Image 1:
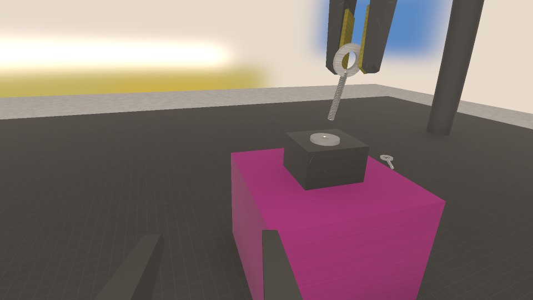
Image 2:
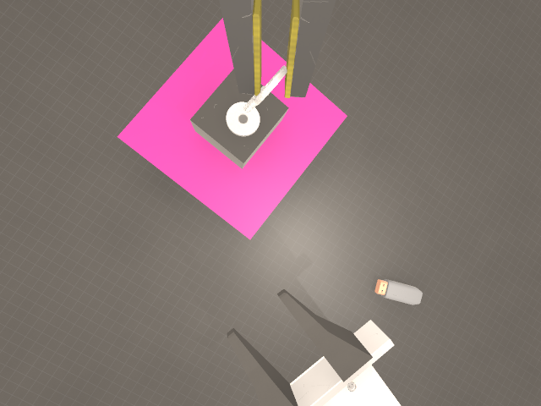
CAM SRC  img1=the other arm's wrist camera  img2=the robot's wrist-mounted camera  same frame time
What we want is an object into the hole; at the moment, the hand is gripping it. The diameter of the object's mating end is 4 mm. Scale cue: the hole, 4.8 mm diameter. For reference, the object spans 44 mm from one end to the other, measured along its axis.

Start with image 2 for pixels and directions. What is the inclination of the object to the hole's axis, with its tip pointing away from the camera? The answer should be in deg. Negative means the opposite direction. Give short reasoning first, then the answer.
Tip at [247, 108]
30 mm back along its center line: [266, 89]
If it were straight, that would be at [251, 84]
The difference has a component of 1.7 px towards the camera
At about 2.45 px/mm, that's 1.7 / 2.45 = 0.7 mm
Its rear end leans asin(0.7 / 30) = 1° that way, so its tip points away from the camera
Final answer: +1
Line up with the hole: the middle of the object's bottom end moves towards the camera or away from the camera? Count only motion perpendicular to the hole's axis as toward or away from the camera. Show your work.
Image 2: tip at [247, 108], hole at [243, 118]
Image 1: tip at [330, 119], hole at [325, 137]
Let g be the gap along the axis, d the offset away from image 2's camera, and s the offset to the right in image 2
s ≈ 1.3 mm
In image 2 it looks 5.2 mm out along the axis: 0.28 g + 0.96 d - 0.01 s = 5.2
In image 1 it looks 11.5 mm out along the axis: 0.95 g + 0.27 d - 0.15 s = 11.5
Solving: g = 11.7 mm, d = 2.0 mm
Final answer: Towards
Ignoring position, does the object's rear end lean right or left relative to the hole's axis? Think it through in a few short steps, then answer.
Tip at [247, 108]
30 mm back along its center line: [266, 89]
If it were straight, that would be at [251, 84]
The difference has a component of 15.5 px right
At about 2.51 px/mm, that's 15.5 / 2.51 = 6.2 mm
Its rear end leans asin(6.2 / 30) = 12° that way, so its tip points left
Final answer: Right
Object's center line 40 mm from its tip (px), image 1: [351, 51]
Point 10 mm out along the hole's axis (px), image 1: [326, 122]
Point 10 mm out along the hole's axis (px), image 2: [244, 112]
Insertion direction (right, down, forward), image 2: [-0.16, 0.01, 0.99]
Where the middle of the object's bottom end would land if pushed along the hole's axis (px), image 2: [246, 115]
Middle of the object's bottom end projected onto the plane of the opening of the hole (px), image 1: [328, 137]
